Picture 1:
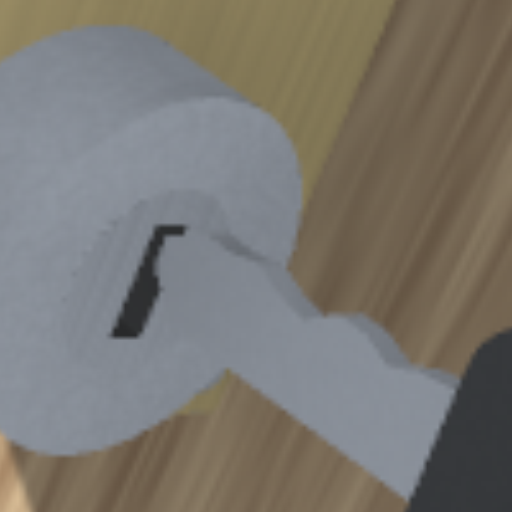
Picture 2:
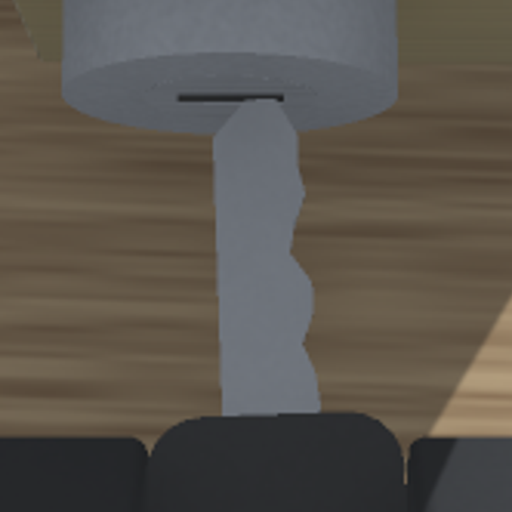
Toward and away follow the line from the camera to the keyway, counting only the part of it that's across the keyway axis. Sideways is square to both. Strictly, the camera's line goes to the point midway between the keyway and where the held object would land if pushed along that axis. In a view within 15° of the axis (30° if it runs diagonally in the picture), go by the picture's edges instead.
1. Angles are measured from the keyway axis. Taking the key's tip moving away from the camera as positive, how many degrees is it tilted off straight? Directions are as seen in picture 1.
1.8°
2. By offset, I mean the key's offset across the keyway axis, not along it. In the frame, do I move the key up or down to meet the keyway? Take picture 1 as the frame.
down
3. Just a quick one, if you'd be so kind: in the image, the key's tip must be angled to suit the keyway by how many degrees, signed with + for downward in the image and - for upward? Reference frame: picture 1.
-1.6°
